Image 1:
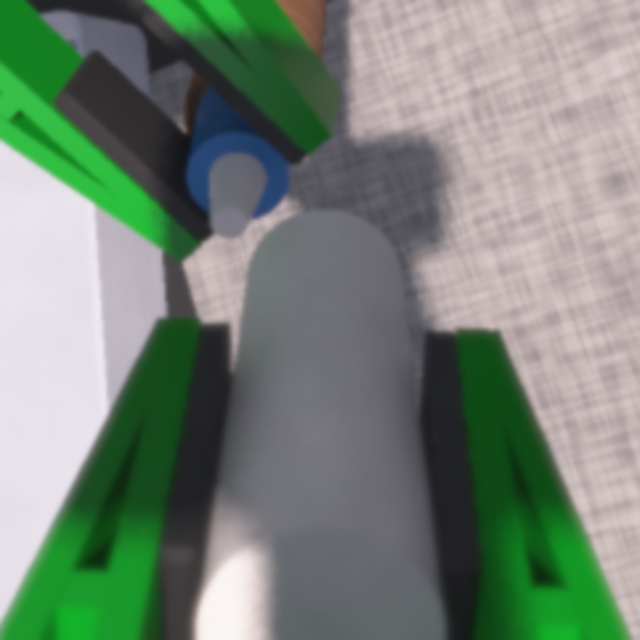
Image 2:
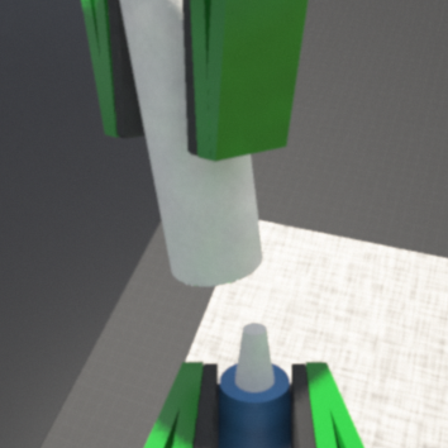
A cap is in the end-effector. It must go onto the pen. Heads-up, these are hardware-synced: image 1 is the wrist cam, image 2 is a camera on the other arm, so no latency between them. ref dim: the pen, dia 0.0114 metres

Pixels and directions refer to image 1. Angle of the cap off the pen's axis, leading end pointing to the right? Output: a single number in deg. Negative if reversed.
-1
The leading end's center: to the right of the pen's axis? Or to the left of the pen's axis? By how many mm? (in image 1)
9 mm right
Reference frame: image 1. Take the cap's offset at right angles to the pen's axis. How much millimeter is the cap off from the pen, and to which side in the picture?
9 mm to the right
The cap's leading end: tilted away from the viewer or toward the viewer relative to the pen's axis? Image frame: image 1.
Away
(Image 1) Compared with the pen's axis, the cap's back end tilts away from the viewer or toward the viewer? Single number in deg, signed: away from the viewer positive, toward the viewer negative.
-8
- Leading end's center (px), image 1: (324, 279)
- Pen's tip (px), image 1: (229, 223)
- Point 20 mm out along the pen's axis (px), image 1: (202, 360)
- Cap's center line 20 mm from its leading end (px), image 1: (323, 406)
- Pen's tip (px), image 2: (254, 328)
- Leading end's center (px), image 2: (217, 263)
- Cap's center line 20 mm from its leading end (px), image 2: (197, 135)
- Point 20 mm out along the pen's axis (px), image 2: (254, 193)
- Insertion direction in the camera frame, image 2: [0.00, 0.95, 0.31]
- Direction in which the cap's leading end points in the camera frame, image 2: [0.11, 0.92, 0.37]
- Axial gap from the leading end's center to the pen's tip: 7 mm
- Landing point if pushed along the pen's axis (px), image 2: (218, 304)
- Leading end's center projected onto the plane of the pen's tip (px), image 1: (326, 237)
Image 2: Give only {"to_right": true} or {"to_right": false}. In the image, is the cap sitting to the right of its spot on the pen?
{"to_right": false}
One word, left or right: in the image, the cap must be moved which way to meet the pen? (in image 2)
right
